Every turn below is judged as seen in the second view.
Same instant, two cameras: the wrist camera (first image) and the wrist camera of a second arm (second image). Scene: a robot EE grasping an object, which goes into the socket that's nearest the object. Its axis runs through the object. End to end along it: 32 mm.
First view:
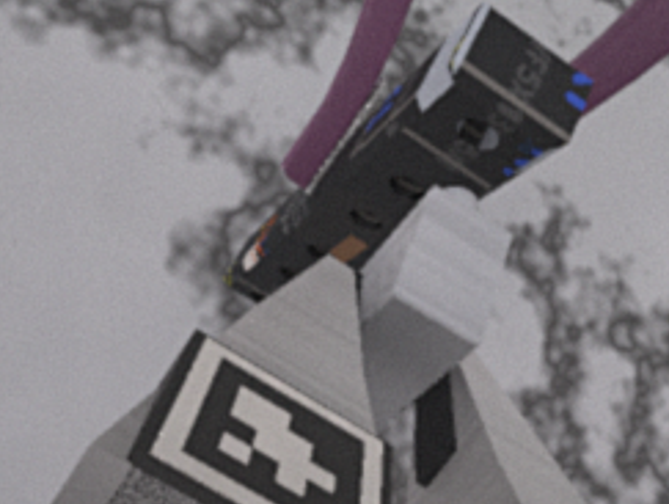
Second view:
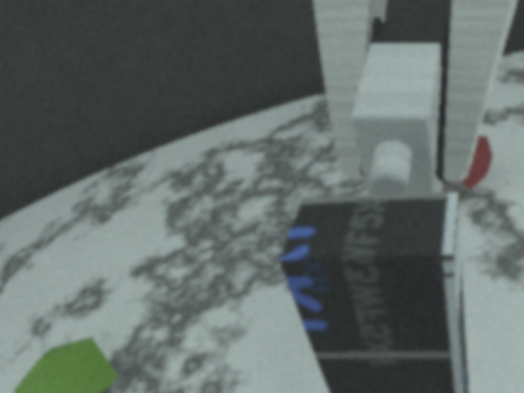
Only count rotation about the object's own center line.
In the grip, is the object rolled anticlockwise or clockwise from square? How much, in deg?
Clockwise, 1°
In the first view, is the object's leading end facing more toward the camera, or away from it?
Away
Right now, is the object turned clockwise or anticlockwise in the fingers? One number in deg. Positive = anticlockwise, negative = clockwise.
-1
